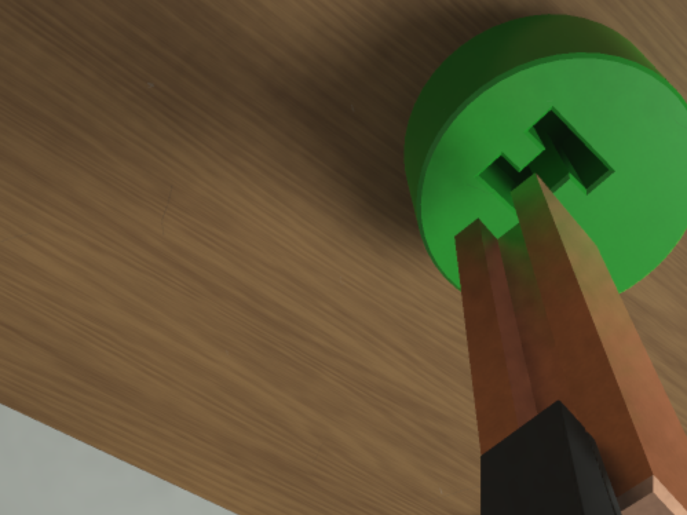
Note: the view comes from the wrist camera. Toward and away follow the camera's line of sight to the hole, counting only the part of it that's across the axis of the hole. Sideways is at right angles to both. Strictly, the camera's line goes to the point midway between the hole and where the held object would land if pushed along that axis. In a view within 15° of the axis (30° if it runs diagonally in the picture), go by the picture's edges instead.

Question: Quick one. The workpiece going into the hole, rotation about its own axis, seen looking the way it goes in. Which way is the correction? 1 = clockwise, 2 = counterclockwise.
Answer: 2
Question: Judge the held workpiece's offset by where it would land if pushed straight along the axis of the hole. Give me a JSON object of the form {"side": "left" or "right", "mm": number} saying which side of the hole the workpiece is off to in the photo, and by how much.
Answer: {"side": "left", "mm": 11.7}
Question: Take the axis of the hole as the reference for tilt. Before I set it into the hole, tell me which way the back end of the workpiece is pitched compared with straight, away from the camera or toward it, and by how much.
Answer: Toward the camera by 10°
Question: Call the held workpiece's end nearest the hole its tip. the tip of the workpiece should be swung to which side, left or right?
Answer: left
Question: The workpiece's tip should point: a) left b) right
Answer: a
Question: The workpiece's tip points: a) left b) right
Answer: b
